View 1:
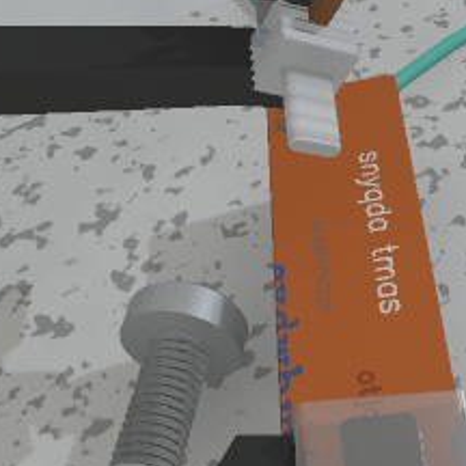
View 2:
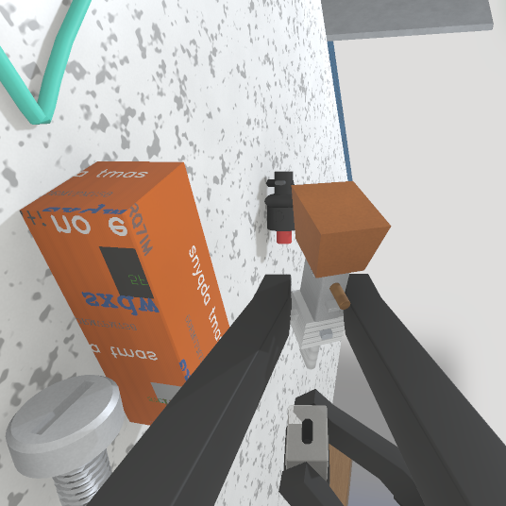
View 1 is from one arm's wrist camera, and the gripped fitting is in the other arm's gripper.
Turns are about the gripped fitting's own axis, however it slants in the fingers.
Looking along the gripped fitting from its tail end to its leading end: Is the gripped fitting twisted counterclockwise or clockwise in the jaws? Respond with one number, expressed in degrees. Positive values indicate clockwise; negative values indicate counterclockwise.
-21
